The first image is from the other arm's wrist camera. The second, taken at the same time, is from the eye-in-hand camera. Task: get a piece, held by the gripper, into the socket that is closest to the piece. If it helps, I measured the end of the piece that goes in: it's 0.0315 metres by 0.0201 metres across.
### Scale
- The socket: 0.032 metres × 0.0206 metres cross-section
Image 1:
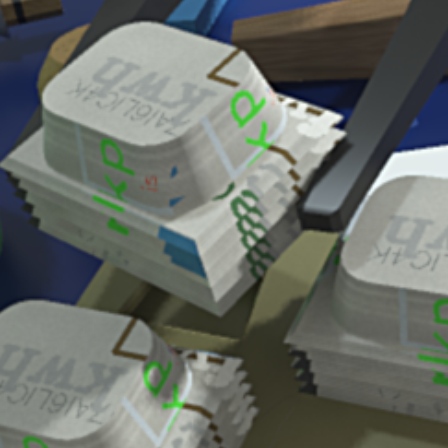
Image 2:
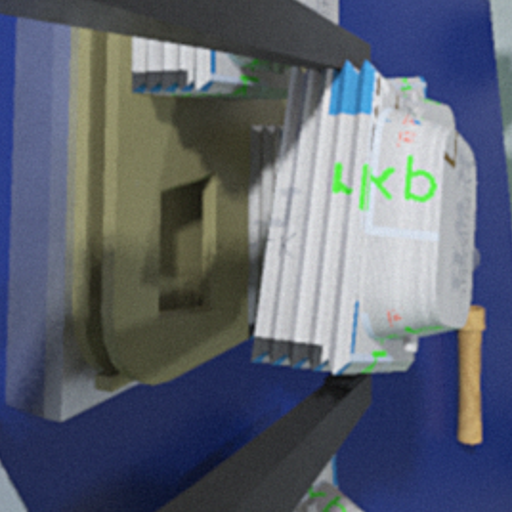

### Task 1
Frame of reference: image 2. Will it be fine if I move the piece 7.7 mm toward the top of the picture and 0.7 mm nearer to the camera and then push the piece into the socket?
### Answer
Not yet. That move goes the wrong way. Twist the piece 16° anticlockwise, as seen from its rear end. Move the piece 7.7 mm toward the bottom of the picture and 0.7 mm nearer to the camera. Then guide it straight in.
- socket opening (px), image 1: x=195, y=294
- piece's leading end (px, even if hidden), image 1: x=194, y=227
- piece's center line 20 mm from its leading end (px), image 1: x=170, y=156
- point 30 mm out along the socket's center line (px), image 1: x=161, y=199
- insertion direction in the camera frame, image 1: [0.22, 0.63, 0.75]
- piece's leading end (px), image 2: x=287, y=219
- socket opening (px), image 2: x=189, y=246
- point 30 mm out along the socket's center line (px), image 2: x=304, y=256
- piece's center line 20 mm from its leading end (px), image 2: x=370, y=224
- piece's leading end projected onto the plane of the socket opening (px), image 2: x=194, y=214
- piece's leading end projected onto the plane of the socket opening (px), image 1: x=220, y=305
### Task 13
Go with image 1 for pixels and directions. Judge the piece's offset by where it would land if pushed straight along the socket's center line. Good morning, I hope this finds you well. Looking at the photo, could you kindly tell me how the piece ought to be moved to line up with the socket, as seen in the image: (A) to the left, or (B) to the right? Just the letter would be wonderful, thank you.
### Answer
A
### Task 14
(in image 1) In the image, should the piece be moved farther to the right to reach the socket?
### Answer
No
